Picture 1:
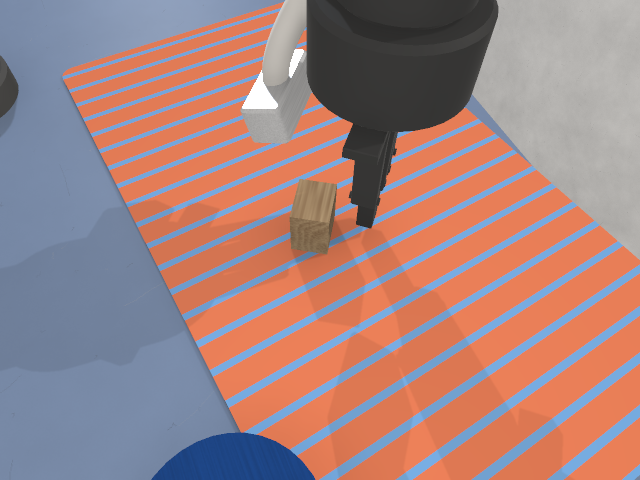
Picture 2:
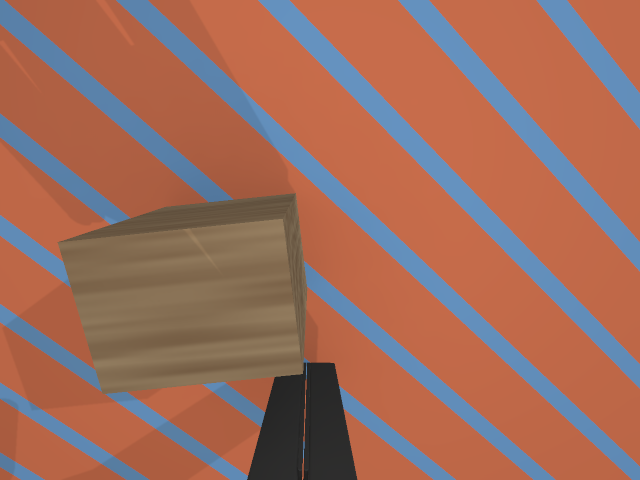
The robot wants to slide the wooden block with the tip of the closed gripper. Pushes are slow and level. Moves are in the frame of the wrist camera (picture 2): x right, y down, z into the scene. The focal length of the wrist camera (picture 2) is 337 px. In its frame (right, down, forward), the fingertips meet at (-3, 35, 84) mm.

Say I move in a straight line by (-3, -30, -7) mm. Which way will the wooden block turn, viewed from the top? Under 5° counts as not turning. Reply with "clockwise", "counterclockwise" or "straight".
counterclockwise
